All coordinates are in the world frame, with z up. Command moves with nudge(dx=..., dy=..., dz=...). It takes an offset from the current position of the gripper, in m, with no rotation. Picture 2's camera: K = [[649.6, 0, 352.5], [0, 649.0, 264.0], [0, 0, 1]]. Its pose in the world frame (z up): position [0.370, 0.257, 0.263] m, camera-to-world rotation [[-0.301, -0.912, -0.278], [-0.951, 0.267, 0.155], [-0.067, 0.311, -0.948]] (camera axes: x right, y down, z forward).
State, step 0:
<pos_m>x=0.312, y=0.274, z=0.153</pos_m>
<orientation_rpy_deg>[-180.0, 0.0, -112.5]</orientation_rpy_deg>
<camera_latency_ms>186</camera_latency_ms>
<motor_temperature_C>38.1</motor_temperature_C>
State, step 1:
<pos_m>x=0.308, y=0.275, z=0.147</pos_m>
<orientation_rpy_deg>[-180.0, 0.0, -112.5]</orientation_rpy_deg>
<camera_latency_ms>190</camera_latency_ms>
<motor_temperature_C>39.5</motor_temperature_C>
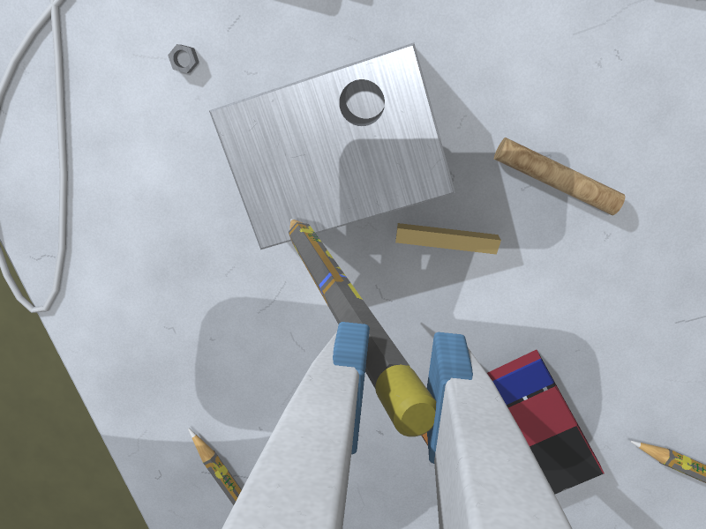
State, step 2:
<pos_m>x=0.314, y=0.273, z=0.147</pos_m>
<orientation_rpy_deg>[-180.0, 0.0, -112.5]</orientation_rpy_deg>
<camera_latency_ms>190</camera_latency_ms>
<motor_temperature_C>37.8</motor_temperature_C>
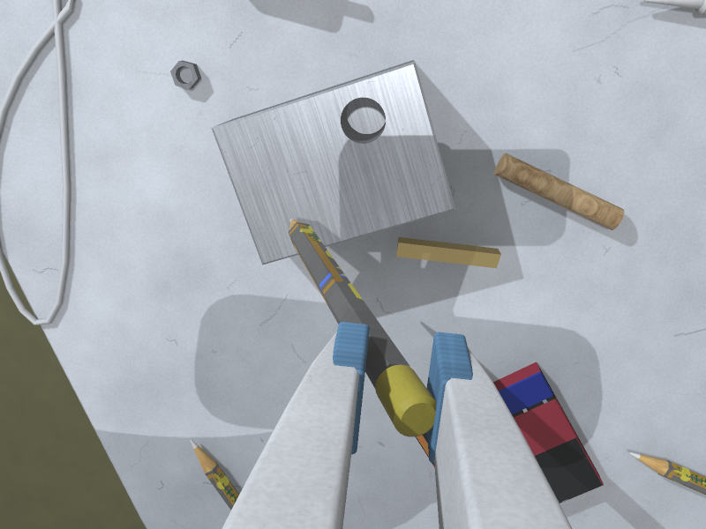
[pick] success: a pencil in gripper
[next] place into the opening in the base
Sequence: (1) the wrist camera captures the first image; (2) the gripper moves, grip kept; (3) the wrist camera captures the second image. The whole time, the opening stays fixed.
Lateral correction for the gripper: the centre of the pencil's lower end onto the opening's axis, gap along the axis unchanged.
nudge(dx=0.023, dy=-0.032, dz=0.000)
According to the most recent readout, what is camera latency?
190 ms
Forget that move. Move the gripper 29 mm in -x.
nudge(dx=-0.029, dy=0.000, dz=0.000)
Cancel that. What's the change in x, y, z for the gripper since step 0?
x=0.002, y=-0.001, z=-0.006
